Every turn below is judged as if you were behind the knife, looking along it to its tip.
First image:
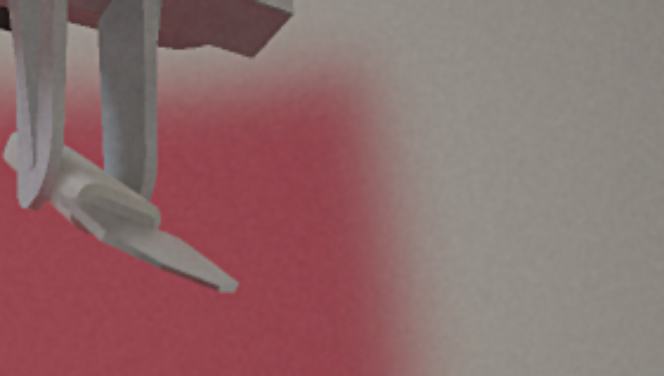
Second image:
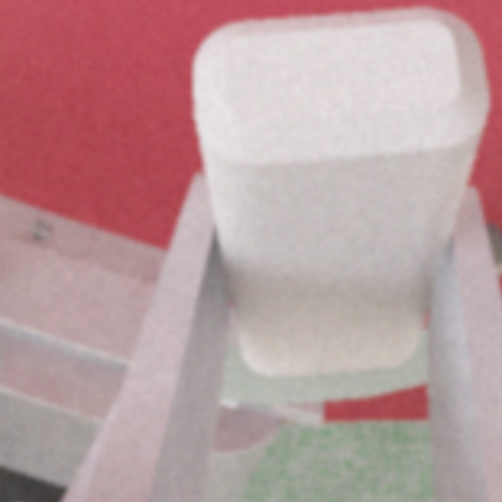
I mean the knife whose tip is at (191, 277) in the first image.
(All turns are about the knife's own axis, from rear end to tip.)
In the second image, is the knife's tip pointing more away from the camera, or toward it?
Away
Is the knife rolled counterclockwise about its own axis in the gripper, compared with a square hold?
Yes
